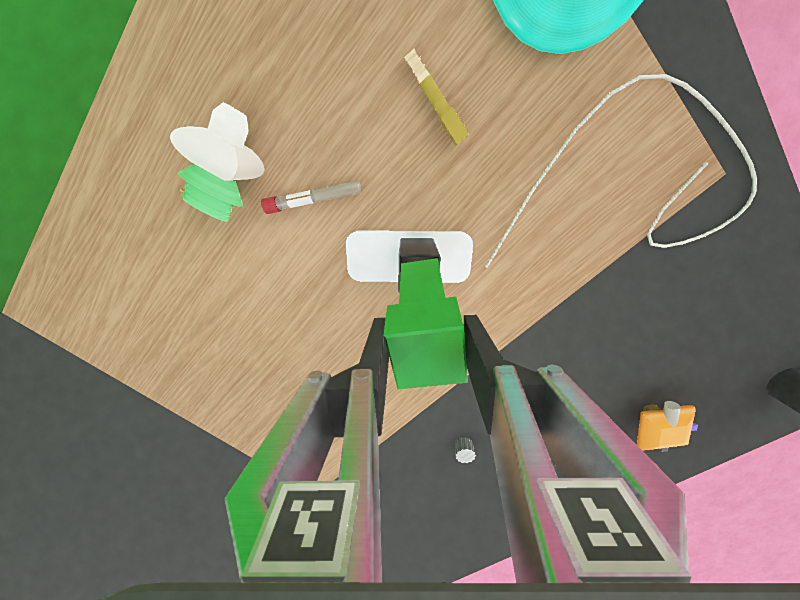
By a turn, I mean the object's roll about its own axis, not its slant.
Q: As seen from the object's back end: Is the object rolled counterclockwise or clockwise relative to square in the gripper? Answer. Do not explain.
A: Counterclockwise
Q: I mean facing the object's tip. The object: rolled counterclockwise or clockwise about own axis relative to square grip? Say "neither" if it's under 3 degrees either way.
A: Clockwise
